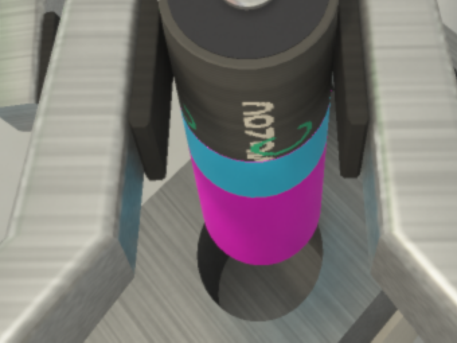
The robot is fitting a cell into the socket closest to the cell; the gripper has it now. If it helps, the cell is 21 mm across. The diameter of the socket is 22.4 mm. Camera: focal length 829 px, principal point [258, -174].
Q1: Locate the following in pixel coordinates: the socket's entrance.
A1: [259, 249]
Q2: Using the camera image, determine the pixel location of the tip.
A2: [261, 201]
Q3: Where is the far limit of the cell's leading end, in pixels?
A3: [243, 145]
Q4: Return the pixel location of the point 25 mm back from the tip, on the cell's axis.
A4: [258, 143]
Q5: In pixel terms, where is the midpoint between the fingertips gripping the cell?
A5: [251, 15]
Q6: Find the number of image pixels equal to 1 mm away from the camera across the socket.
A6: 6.0
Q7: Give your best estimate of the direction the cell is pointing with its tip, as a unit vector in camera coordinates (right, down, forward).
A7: [0.02, 0.69, 0.73]
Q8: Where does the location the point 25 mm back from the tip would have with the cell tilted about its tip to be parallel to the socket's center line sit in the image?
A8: [244, 145]
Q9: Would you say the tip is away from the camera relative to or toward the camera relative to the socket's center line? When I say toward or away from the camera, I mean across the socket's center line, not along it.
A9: Away
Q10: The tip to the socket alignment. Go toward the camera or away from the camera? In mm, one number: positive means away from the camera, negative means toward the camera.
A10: -5.5
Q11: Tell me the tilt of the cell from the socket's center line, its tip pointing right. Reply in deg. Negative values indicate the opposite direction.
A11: -5
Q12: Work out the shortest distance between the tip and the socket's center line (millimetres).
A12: 6.3
